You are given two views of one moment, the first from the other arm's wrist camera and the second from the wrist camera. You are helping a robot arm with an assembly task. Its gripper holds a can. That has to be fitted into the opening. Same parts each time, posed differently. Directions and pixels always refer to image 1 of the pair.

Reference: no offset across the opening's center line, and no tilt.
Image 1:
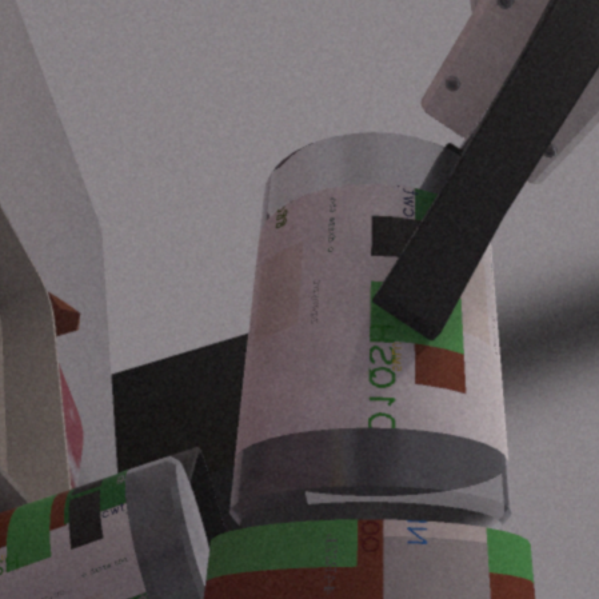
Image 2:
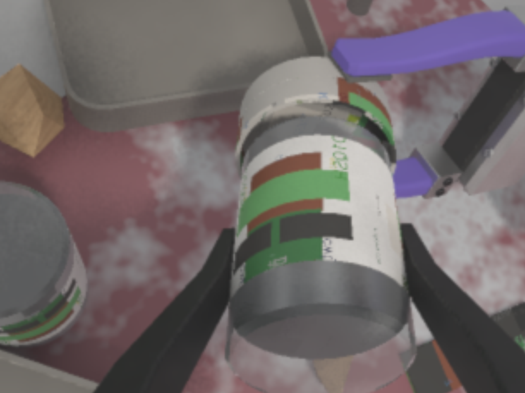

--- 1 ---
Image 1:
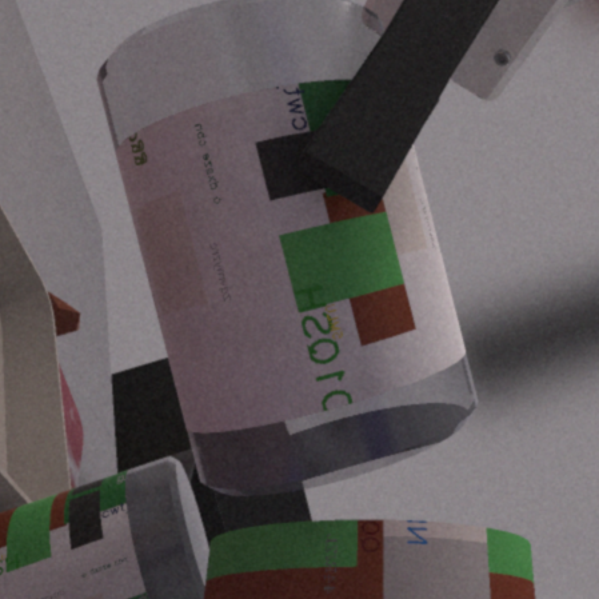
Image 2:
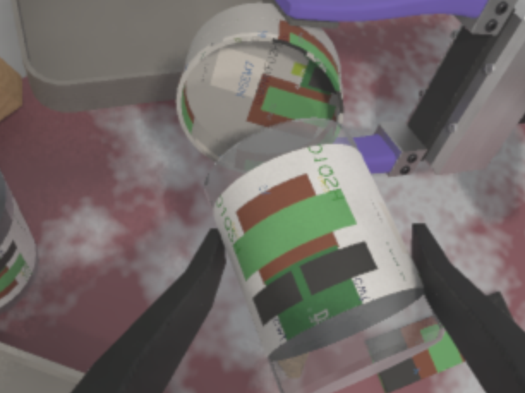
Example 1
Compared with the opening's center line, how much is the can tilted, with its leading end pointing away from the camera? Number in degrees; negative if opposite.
+29
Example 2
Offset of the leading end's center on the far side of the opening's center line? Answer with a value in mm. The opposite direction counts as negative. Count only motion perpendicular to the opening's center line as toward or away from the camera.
-7.9

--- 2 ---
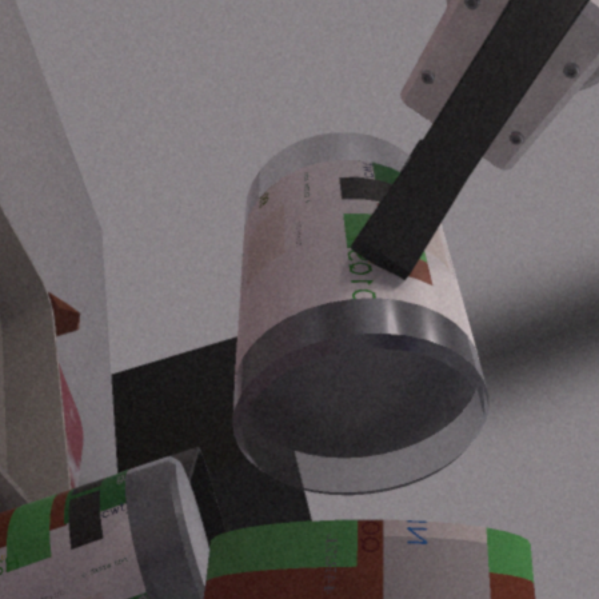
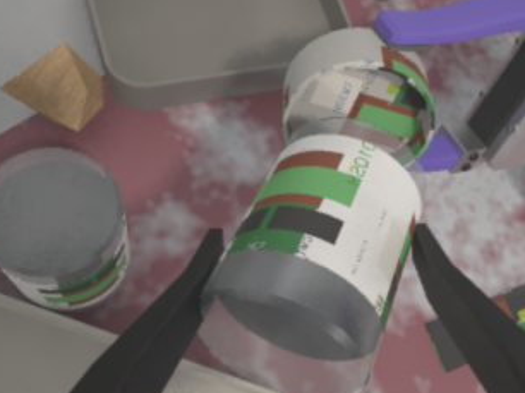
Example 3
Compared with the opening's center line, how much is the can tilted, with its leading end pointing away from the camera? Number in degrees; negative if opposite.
-19
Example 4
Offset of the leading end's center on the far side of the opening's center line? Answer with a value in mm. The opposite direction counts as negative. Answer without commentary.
+2.3

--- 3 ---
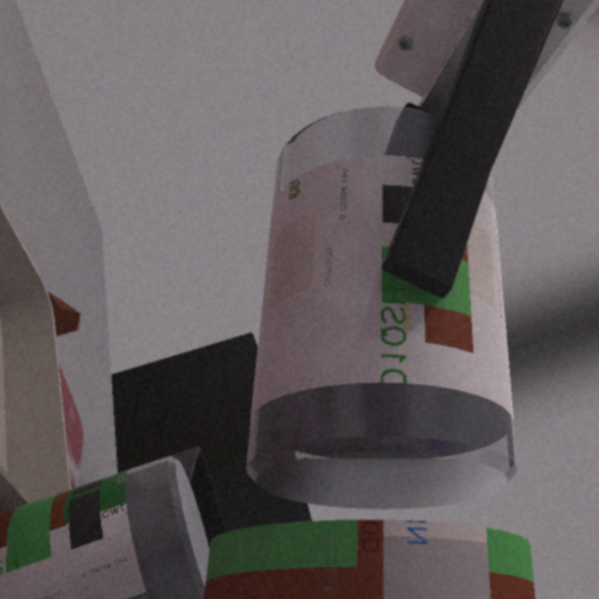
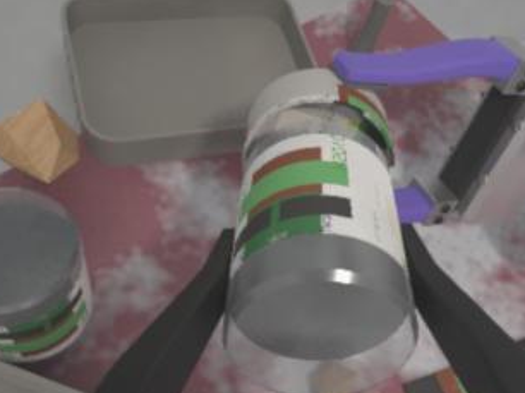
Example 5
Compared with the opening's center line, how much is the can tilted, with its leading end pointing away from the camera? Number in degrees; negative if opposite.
0
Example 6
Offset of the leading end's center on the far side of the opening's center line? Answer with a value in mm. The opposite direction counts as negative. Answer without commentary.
+1.5

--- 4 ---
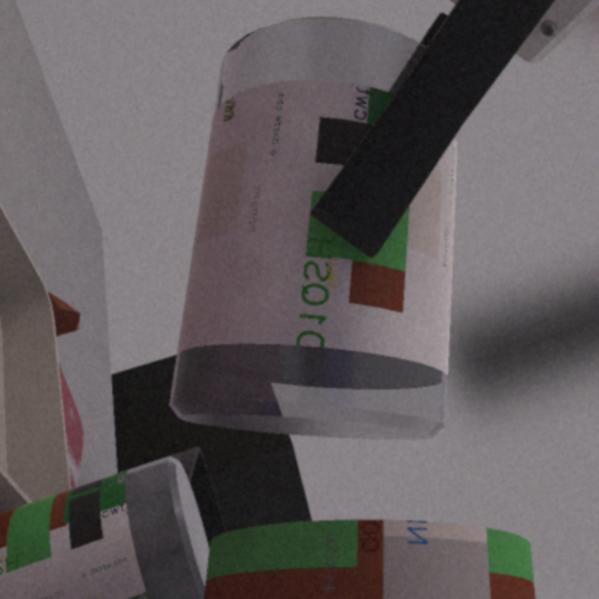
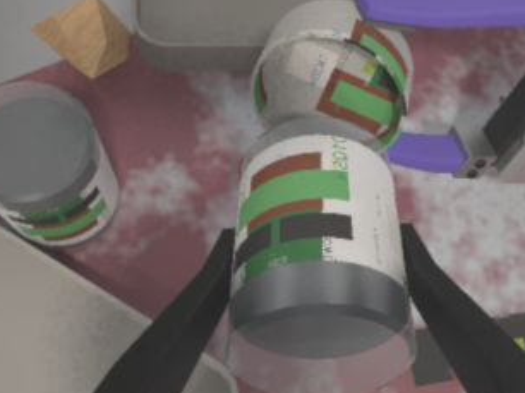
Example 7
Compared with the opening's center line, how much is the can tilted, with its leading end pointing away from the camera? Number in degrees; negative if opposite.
+13
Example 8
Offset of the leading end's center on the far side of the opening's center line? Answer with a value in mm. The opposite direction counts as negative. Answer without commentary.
-4.2
